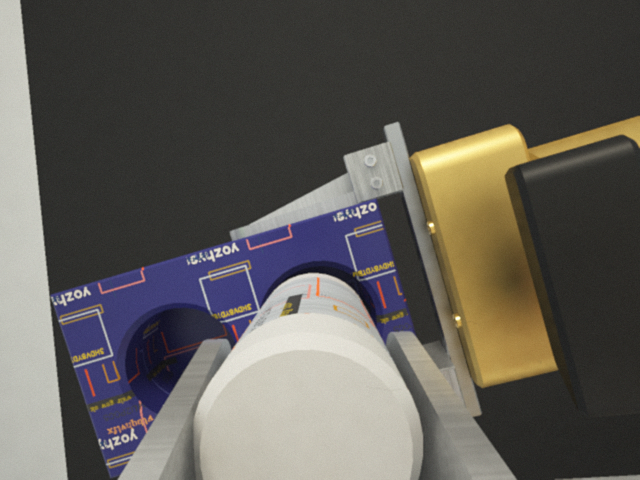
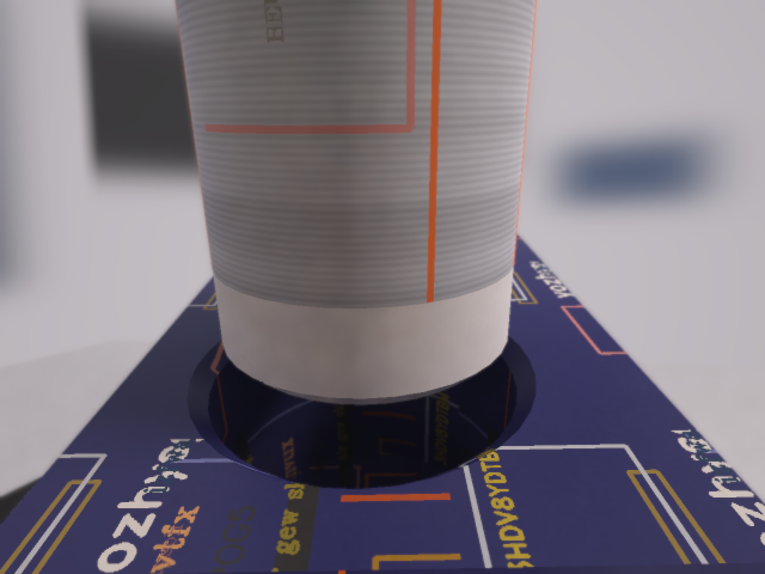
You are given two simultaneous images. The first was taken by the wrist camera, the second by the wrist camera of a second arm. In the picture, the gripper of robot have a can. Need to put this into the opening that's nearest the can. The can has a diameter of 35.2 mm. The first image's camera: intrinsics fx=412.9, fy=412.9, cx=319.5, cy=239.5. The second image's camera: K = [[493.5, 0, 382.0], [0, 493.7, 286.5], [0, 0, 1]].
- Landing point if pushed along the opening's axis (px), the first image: [314, 324]
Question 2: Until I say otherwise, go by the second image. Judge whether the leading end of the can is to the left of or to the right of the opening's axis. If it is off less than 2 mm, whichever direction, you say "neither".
neither
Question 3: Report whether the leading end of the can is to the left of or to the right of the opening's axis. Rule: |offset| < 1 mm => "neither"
neither
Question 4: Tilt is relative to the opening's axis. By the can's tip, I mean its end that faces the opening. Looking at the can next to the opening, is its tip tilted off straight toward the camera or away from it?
Its tip is tilted off toward the camera.
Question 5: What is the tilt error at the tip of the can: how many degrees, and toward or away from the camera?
2° toward the camera
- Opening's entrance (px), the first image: [321, 323]
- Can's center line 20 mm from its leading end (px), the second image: [362, 178]
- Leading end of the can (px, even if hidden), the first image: [314, 326]
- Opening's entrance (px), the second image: [363, 362]
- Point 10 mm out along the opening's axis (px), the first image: [322, 331]
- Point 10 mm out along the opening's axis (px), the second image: [360, 289]
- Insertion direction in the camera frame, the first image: [-0.04, -0.04, 1.00]
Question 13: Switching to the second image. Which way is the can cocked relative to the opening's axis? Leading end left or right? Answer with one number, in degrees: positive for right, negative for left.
0
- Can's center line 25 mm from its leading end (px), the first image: [312, 349]
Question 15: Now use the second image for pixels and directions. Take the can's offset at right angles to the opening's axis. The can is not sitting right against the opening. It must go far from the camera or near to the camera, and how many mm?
Near to the camera, by 2 mm.
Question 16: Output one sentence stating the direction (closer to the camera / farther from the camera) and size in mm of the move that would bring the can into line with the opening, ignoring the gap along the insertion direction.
Move it 2 mm closer to the camera.
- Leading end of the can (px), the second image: [366, 335]
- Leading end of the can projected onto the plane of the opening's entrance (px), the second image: [367, 353]
